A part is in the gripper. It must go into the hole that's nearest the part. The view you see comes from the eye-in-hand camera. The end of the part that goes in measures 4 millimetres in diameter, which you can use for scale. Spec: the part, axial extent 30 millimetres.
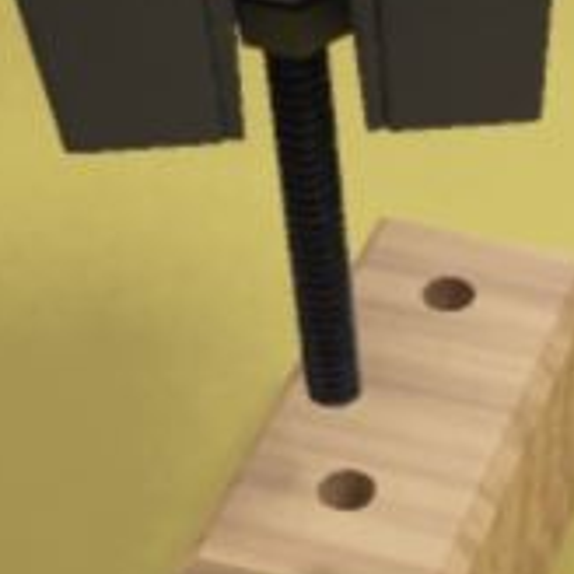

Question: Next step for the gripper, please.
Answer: It's lined up and straight, so guide it straight in.
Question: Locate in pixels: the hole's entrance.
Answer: x=347, y=490
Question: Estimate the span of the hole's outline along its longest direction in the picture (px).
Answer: 59 px
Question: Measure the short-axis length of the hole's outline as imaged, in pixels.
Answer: 42 px
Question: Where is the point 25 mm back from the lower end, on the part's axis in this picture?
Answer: x=295, y=50
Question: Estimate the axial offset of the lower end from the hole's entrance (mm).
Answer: 9.1 mm
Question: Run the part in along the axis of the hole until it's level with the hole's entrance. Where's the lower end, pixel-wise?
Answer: x=345, y=489
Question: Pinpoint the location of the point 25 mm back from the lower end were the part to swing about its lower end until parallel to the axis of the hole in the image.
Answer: x=295, y=49
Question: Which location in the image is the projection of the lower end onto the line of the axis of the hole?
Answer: x=335, y=391
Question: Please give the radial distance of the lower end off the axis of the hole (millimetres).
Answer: 0.1 mm
